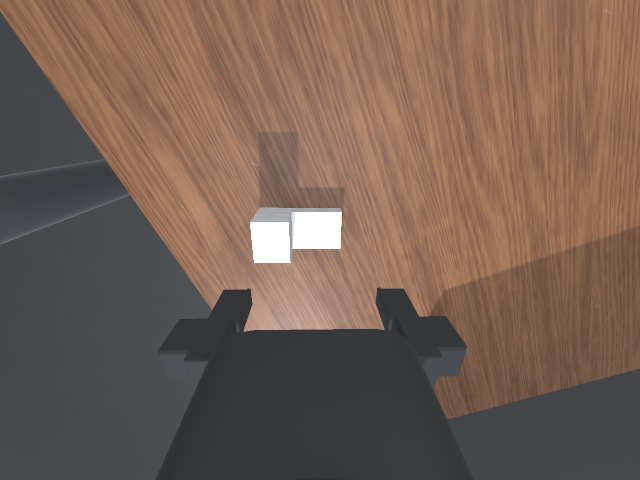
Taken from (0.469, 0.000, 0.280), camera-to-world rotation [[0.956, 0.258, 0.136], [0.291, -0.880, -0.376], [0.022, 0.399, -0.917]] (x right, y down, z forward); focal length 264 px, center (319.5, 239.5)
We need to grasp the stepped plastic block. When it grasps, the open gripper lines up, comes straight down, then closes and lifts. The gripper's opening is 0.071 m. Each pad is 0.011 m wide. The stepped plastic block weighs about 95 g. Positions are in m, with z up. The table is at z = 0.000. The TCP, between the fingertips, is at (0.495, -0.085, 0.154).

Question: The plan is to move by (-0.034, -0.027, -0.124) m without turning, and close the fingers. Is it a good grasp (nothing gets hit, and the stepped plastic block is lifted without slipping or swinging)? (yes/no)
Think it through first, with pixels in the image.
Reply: Open fingertips: (239, 237) and (308, 237)
Their height above the table: 0.030 m
Way in: clear.
The fingers overlap it by 0.017 m from their tips.
Width at the pads: 0.035 m
Once gripped, the pads press on it head-on.
Weight: about 95 g
Center of mass: (287, 232), 0.013 m horizontally from the middle of where it's gripped
The pads can hold that.
Answer: yes
